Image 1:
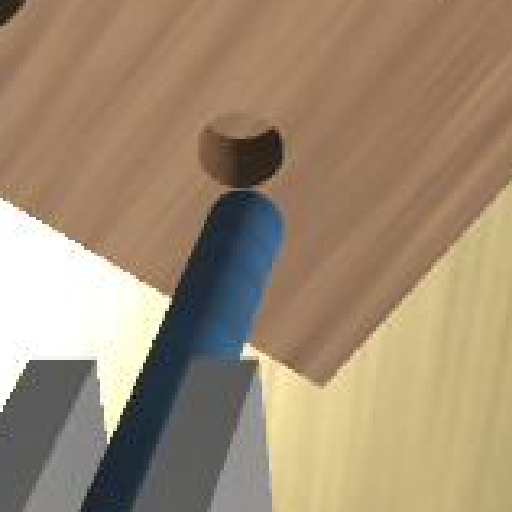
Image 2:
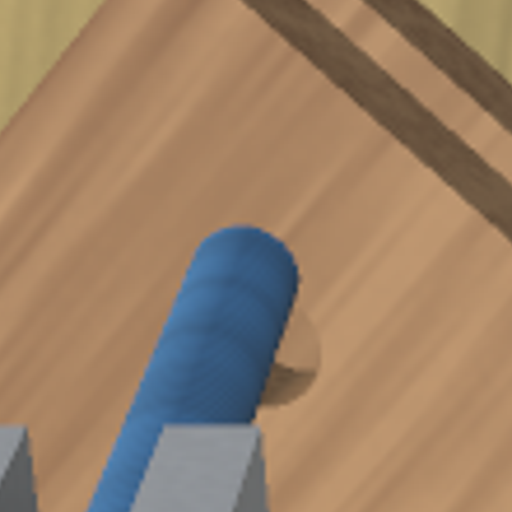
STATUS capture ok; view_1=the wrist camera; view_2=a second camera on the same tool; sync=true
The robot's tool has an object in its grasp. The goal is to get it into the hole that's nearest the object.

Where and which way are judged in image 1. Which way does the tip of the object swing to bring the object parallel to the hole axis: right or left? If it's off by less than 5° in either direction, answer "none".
Left
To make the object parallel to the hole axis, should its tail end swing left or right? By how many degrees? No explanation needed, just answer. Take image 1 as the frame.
9° right
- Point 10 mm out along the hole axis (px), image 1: (241, 233)
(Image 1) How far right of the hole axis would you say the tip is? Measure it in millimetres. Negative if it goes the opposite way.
0.3
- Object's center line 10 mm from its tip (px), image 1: (220, 288)
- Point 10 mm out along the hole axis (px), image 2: (195, 408)
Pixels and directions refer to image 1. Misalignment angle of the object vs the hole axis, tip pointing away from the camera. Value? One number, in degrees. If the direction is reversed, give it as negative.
9
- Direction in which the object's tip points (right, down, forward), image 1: [0.00, -0.49, 0.87]
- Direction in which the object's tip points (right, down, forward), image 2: [0.00, -0.49, 0.87]
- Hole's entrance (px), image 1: (240, 150)
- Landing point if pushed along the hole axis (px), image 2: (261, 263)
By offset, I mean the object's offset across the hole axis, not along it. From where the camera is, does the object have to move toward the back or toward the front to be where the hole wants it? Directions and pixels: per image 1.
front
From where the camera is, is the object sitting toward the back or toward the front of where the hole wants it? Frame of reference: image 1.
back
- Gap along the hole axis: 2.4 mm
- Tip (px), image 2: (245, 276)
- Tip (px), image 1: (245, 225)
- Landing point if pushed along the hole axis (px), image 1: (245, 205)
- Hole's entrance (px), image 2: (263, 349)
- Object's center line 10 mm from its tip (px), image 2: (210, 368)
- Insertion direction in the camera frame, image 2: [0.14, -0.33, 0.93]
